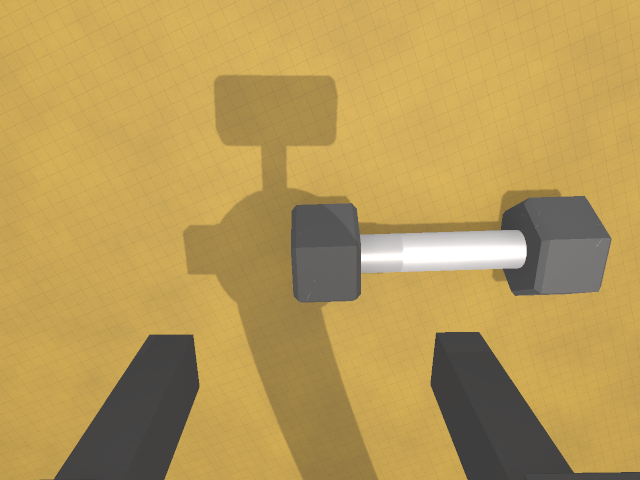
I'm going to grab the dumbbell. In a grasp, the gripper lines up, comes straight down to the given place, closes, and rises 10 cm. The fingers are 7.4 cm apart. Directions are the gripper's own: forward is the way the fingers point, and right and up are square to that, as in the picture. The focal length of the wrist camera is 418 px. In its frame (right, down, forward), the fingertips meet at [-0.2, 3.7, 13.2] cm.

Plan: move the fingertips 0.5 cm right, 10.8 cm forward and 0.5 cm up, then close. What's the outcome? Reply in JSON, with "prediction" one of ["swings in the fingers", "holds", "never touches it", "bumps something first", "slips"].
{"prediction": "slips"}

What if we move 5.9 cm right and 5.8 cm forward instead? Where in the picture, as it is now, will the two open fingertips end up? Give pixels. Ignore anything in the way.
[365, 278] and [529, 277]

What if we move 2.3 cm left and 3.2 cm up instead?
[104, 266] and [362, 265]
